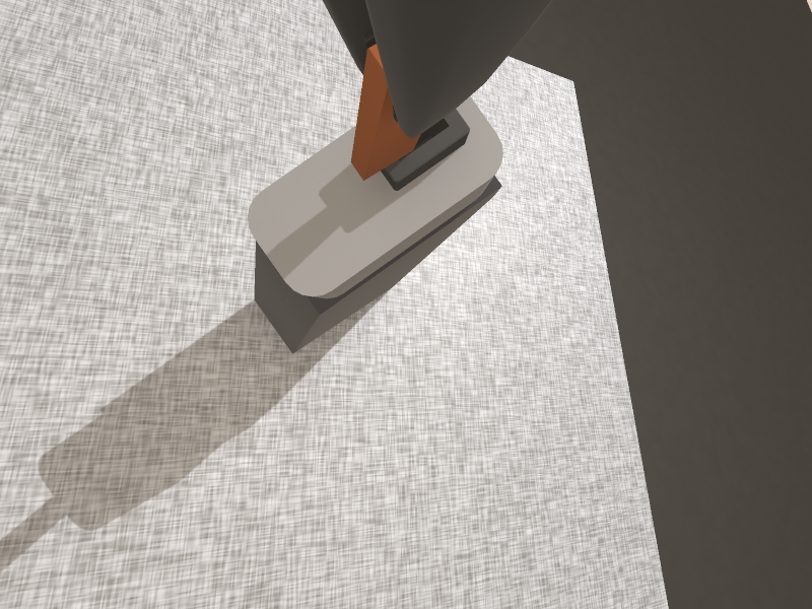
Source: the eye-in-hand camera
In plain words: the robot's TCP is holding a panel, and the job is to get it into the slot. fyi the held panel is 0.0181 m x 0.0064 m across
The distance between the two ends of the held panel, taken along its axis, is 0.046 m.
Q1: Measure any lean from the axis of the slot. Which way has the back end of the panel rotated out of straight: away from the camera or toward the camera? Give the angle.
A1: Away from the camera, 3°

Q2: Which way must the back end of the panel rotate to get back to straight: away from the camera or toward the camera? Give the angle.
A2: Toward the camera, 3°

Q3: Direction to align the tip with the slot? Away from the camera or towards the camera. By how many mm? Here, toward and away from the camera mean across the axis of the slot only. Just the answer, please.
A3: Away, 7.6 mm

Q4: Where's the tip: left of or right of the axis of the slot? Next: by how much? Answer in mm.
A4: Left, 10.5 mm

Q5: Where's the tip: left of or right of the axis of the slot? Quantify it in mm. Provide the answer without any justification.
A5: Left, 10.5 mm

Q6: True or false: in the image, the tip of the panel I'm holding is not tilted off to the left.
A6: False

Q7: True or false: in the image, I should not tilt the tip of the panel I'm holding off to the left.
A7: True
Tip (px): (382, 156)
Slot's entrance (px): (417, 134)
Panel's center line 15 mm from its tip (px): (390, 130)
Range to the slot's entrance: 12.4 cm
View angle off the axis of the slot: 25°
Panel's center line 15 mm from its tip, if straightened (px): (379, 132)
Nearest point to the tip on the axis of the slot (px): (418, 131)
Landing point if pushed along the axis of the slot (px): (382, 159)
